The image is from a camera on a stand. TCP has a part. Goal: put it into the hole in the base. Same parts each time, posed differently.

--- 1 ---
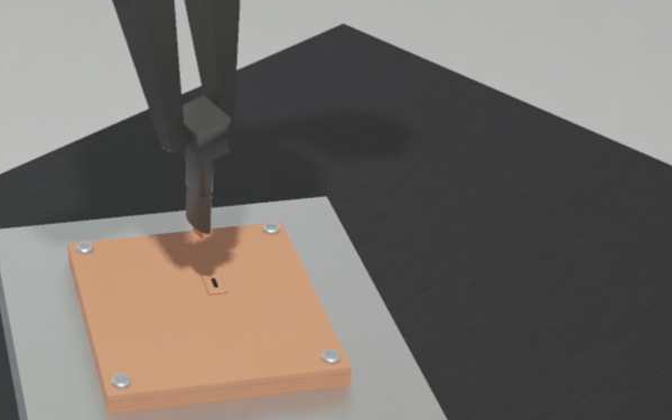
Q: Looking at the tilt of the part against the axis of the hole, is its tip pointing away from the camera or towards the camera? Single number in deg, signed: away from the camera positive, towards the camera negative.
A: 11.1
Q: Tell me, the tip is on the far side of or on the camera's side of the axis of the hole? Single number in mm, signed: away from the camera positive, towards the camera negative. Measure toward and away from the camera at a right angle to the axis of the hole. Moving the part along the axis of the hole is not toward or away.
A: -1.1
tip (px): (197,233)

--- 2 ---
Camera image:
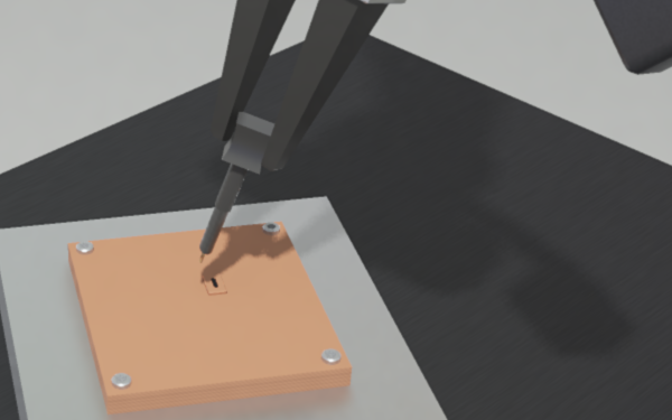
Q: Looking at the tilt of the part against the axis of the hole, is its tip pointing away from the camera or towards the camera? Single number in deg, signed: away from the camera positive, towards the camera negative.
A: -11.0
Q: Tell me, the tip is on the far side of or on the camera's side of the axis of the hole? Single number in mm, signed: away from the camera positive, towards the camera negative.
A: -1.8
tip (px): (200,260)

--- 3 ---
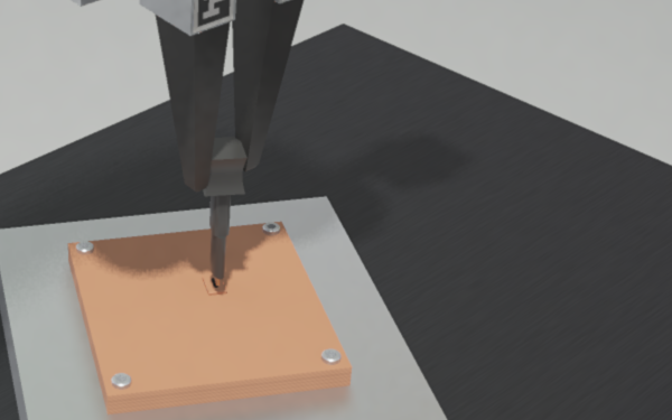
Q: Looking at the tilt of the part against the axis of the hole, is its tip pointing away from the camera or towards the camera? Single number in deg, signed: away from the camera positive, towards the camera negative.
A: -1.6
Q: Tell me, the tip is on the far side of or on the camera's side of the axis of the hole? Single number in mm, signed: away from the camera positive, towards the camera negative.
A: -3.6
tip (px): (216,281)

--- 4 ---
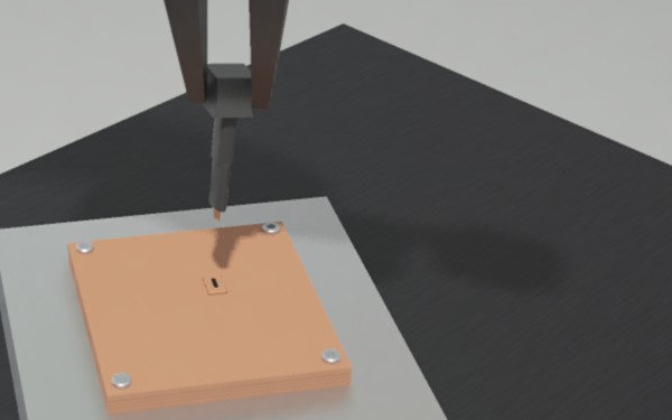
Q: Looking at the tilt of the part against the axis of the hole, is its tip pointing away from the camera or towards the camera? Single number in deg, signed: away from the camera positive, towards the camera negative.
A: -9.4
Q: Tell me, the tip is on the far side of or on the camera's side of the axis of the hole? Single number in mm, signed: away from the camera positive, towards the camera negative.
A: 1.1
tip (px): (216,218)

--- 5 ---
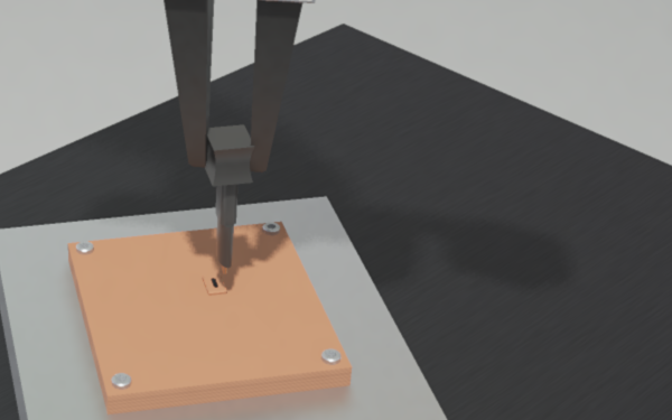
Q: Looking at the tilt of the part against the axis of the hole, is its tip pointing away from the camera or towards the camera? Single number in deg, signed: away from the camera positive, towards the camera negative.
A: 0.0
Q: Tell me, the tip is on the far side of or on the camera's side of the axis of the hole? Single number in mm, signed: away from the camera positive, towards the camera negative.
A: -2.4
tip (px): (223,270)

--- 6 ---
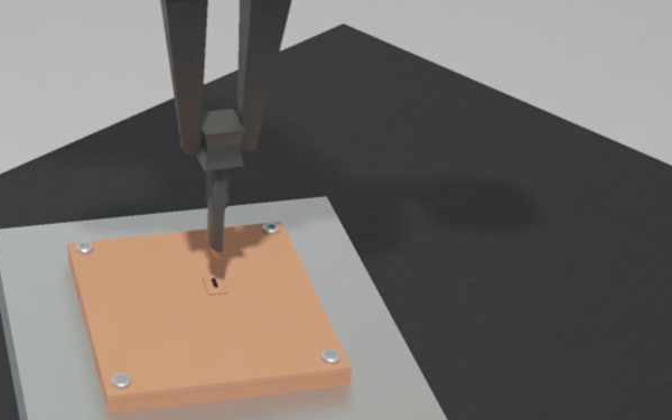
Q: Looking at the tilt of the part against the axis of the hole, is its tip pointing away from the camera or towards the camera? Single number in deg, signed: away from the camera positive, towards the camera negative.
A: 0.1
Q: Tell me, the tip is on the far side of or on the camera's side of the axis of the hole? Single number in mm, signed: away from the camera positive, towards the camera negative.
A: 1.4
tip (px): (214,254)

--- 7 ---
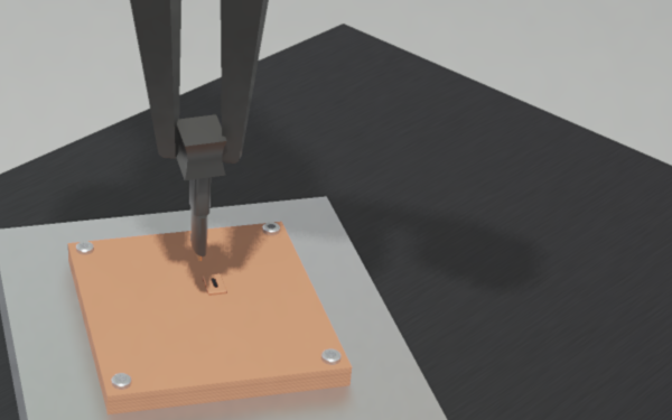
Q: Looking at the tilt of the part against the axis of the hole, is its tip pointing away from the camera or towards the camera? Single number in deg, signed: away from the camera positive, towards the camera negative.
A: 6.1
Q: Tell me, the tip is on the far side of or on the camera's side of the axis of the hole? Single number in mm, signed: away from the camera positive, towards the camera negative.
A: -6.9
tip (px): (198,256)

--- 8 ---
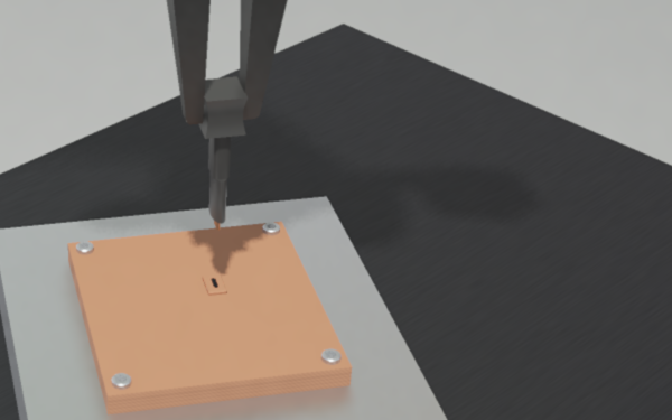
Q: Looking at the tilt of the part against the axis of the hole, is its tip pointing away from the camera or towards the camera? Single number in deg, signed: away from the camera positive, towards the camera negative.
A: 0.0
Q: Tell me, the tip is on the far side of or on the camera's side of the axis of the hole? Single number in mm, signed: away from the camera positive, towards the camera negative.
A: 0.0
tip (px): (216,226)
